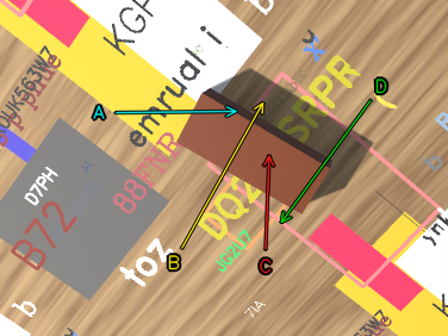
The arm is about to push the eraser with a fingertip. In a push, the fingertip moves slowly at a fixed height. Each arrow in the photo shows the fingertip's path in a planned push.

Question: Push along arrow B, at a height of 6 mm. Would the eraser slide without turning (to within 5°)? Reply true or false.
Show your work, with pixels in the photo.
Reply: The push goes from [181, 248] to [262, 103].
In the photo, it goes mostly up.
The center of mass is at [256, 151].
The push's line passes left of the center of mass.
Pushing up, left of the center of mass, turns it clockwise.
Answer: false
